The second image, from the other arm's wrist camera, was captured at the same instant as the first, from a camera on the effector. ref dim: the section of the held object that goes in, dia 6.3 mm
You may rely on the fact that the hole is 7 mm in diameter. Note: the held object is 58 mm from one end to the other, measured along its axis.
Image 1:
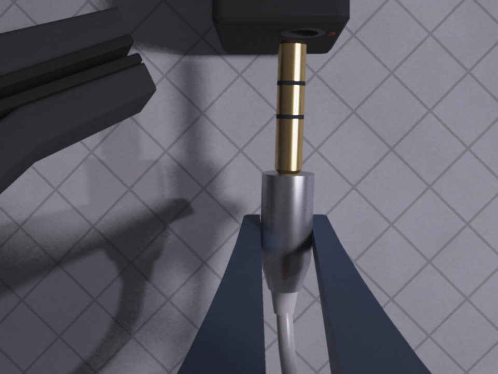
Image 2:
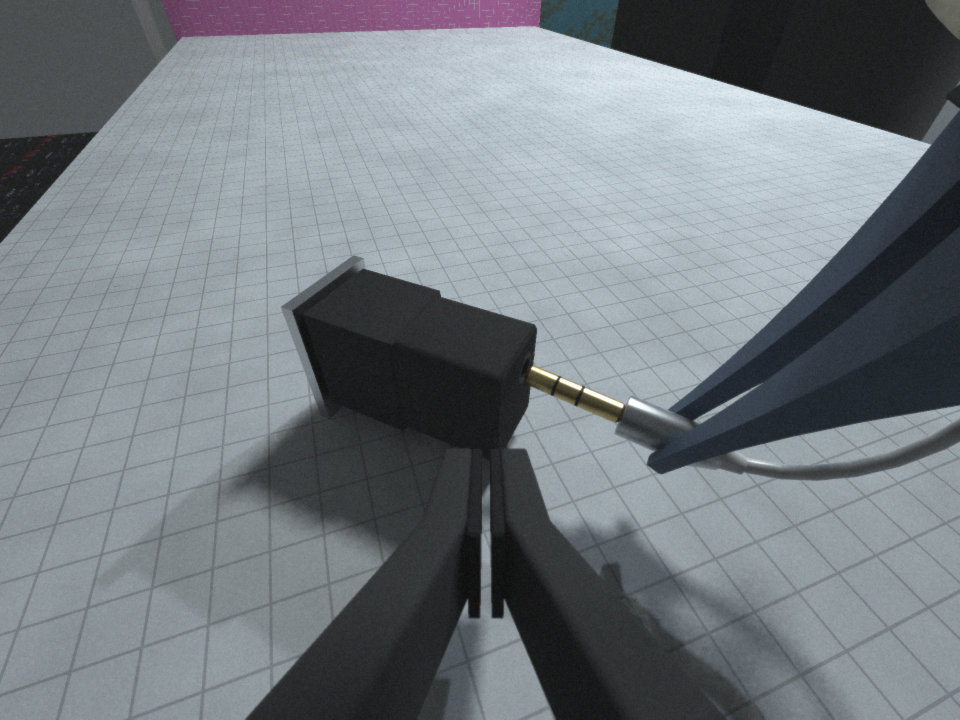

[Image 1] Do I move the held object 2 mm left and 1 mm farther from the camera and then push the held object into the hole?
No. That move goes the wrong way. Swing the held object's tail end 5 degrees closer to the camera, pivoting on its leading end. Shift the held object 2 mm right and 1 mm farther from the camera. Then guide it straight in.
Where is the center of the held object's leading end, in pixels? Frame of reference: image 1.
(292, 40)
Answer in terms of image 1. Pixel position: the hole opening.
(303, 33)
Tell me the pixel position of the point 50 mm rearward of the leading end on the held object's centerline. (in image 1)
(285, 257)
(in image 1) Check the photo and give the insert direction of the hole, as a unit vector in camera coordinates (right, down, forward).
[0.00, -1.00, -0.04]
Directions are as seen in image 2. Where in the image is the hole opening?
(525, 368)
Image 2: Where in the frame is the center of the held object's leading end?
(527, 373)
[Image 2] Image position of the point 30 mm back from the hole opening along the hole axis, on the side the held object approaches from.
(621, 399)
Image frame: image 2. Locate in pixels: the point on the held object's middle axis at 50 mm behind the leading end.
(692, 444)
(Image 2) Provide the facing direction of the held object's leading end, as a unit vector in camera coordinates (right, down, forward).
[-0.89, -0.39, 0.26]
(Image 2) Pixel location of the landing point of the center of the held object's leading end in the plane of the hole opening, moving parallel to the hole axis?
(522, 372)
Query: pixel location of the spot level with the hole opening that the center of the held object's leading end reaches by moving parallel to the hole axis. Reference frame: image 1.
(292, 32)
